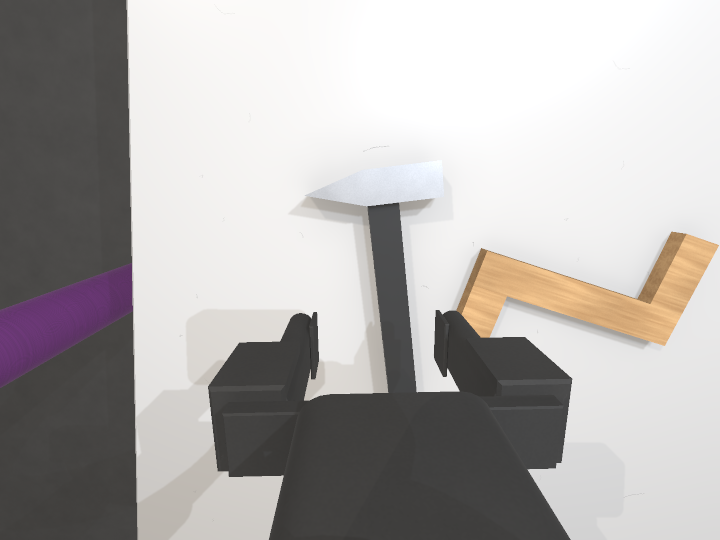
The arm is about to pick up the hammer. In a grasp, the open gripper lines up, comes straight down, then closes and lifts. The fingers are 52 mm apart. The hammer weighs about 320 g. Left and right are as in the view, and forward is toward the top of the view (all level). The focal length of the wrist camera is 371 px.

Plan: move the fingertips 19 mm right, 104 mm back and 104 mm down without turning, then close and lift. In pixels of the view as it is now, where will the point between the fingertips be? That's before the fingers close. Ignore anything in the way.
(391, 406)

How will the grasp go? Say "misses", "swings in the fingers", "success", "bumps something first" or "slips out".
swings in the fingers

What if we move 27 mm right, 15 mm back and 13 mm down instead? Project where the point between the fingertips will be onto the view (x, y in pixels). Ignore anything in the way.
(428, 352)

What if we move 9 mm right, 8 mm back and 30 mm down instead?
(389, 327)

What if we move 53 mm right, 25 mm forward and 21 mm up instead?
(520, 294)
